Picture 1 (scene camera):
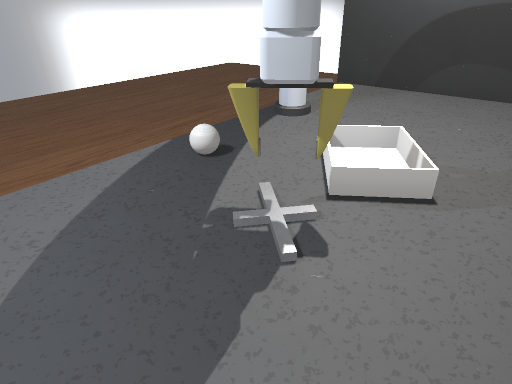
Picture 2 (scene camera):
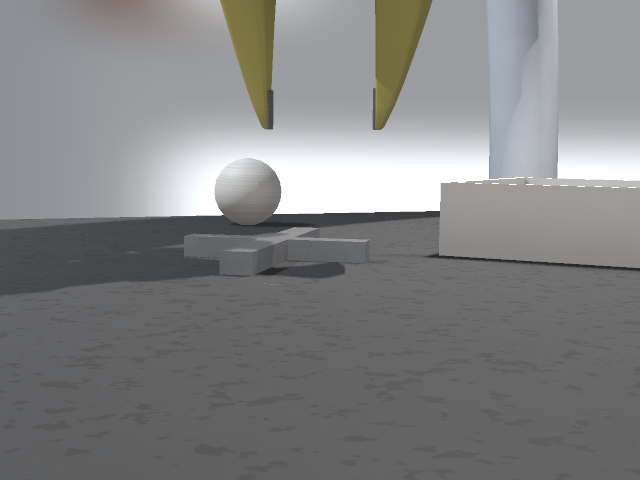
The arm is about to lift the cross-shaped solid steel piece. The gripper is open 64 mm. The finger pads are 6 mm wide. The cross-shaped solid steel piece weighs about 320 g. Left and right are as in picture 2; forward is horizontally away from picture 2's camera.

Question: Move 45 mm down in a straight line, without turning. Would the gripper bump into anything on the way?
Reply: No
